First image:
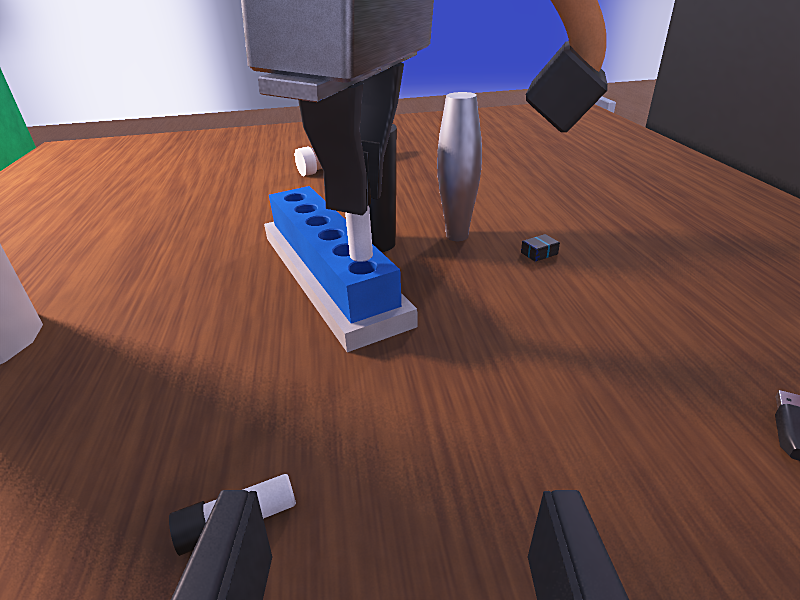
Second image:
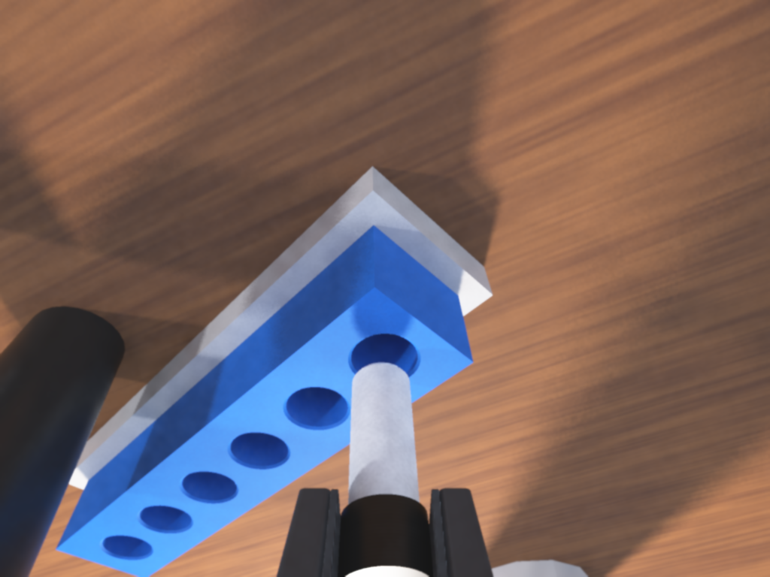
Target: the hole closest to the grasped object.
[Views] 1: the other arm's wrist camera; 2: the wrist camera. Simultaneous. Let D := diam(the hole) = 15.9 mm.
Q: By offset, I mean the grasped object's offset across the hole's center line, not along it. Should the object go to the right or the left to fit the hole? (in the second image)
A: It should go to the right.

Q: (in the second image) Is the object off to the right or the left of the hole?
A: It's off to the left.

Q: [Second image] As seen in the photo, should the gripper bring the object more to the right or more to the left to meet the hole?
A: It should bring it more to the right.
